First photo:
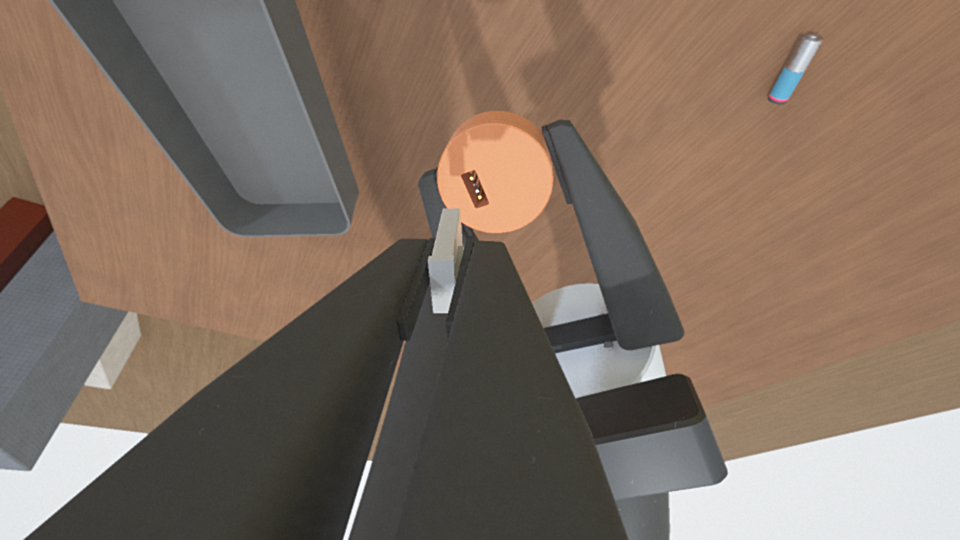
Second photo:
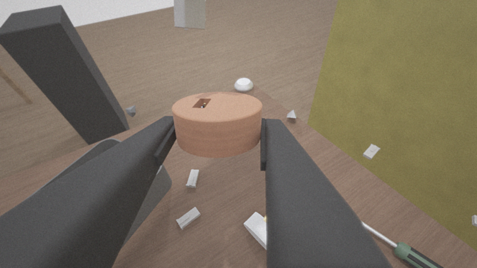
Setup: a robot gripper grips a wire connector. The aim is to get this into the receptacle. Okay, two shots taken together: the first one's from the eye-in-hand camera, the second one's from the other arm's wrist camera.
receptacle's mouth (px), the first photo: (475, 189)
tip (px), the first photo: (452, 228)
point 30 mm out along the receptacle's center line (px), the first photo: (463, 232)
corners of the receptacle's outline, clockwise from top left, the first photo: (460, 174), (475, 169), (489, 204), (475, 209)
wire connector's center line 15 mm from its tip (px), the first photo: (448, 255)
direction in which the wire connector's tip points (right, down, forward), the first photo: [0.03, -0.54, 0.84]
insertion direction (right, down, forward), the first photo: [0.11, -0.57, 0.81]
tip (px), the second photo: (190, 28)
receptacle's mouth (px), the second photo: (202, 102)
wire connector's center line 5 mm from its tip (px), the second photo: (190, 13)
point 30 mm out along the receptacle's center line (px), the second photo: (195, 27)
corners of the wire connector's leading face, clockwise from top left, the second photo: (174, 27), (195, 28), (205, 29), (184, 28)
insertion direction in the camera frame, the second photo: [0.01, 0.89, 0.46]
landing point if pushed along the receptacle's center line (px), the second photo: (197, 101)
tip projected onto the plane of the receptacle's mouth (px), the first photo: (466, 187)

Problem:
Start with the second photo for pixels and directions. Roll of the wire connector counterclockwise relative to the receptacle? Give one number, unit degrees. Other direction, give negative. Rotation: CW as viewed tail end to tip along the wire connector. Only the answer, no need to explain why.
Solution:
-21

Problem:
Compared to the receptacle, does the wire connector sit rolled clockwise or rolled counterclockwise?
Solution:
clockwise
